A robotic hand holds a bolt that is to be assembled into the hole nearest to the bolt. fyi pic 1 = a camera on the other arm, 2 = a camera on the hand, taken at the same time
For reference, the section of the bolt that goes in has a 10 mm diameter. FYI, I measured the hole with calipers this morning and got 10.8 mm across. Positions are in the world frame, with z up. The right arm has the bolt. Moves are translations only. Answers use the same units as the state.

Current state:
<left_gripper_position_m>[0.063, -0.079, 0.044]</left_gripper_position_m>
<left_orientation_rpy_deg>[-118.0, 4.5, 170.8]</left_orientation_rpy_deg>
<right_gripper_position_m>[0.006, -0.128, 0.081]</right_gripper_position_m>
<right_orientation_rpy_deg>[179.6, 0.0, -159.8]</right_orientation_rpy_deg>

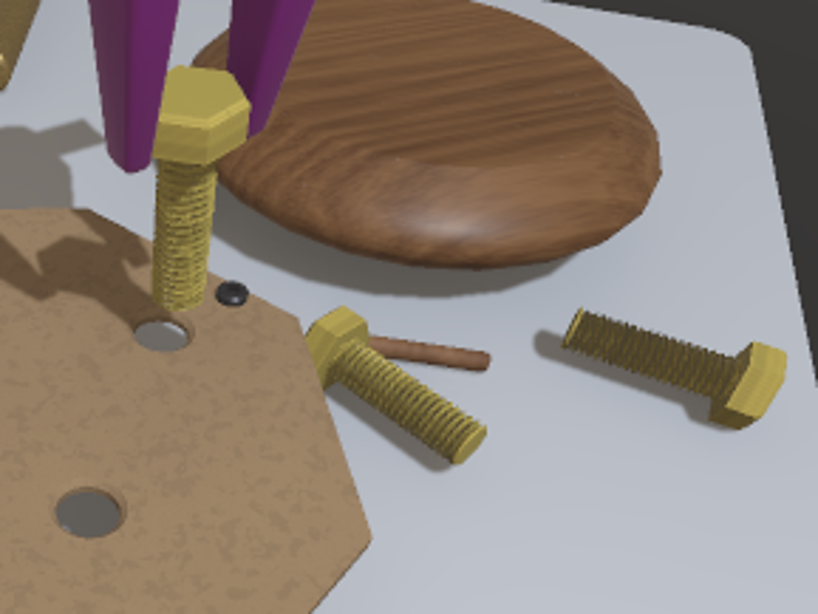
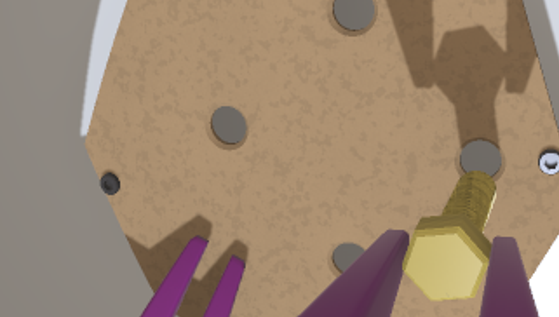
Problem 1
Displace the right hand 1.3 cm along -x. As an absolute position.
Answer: [-0.007, -0.128, 0.081]
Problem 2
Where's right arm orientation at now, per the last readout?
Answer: [179.6, 0.0, -159.8]
